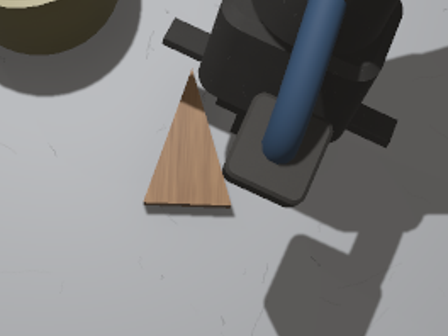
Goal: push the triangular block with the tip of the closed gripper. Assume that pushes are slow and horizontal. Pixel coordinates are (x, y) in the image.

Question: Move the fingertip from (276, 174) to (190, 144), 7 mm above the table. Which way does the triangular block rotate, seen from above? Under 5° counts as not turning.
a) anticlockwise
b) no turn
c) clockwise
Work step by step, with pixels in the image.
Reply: In the image, it goes mostly left.
The center of mass is at (188, 159).
The push's line passes above the center of mass.
Pushing left, above the center of mass, turns it counterclockwise.
Answer: a
